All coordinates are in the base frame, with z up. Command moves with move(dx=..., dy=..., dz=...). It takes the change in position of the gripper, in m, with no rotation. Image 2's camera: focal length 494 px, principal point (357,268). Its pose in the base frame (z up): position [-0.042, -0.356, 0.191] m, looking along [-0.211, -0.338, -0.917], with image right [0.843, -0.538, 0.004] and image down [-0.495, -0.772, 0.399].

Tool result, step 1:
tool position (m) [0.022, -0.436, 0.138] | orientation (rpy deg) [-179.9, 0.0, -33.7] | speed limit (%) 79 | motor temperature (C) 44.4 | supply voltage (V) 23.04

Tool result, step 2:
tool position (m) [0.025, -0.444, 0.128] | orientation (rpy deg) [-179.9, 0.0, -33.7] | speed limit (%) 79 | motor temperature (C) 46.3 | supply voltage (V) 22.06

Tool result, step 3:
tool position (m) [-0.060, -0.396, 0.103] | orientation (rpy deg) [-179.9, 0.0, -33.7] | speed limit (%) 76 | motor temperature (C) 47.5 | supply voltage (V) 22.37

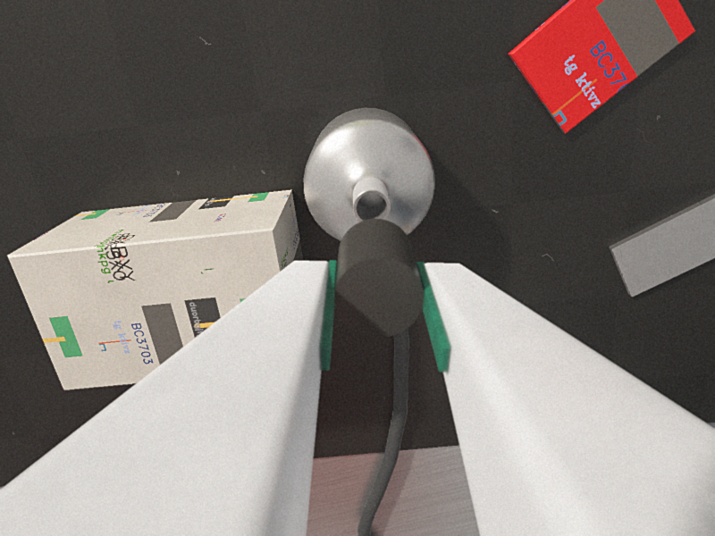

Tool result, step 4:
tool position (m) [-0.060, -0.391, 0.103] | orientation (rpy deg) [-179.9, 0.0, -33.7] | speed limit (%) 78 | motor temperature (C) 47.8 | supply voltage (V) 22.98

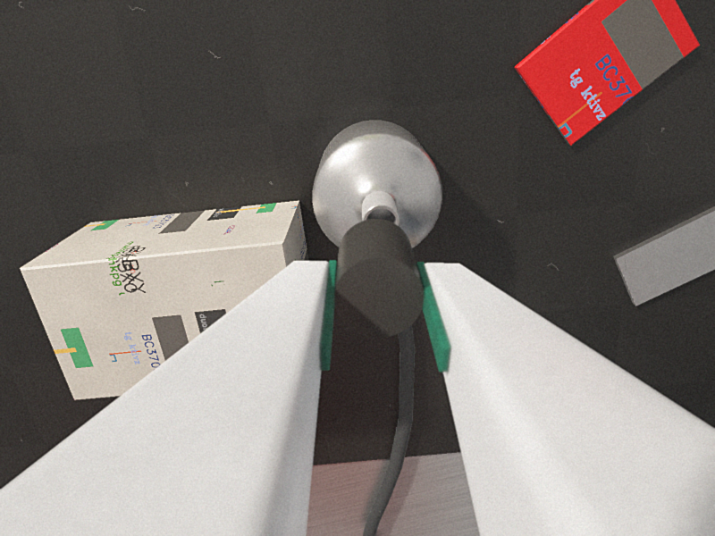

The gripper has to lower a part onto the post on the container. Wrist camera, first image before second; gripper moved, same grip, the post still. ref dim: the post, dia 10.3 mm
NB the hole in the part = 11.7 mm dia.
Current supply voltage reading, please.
22.98 V

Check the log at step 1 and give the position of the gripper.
[0.022, -0.436, 0.138]
